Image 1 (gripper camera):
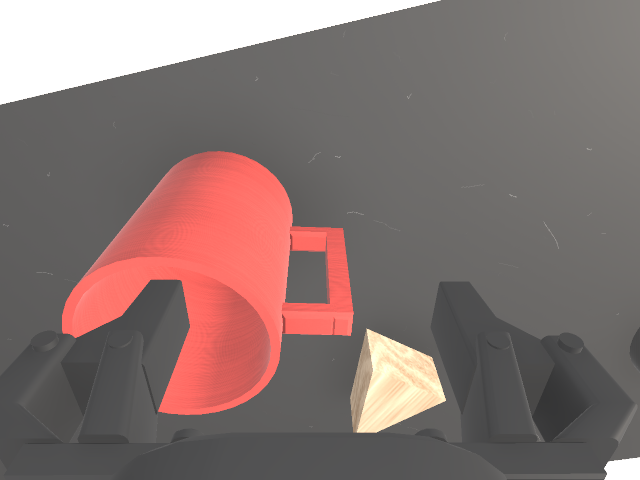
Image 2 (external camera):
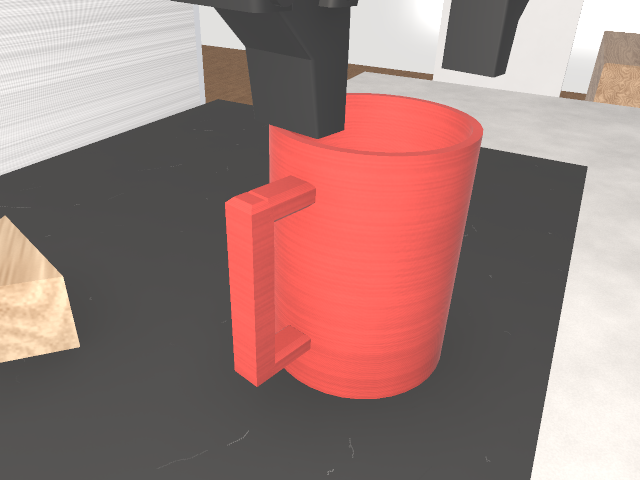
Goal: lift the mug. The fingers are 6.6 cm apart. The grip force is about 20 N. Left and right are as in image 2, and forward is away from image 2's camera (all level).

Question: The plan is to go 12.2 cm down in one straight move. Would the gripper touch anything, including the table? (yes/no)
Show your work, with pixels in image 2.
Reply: Path of the gripper's tip: (403, 92) to (364, 442)
Height above the table: 12.7 cm to 0.5 cm
After 2.7 cm, a finger hits the mug at (429, 153).
Answer: yes
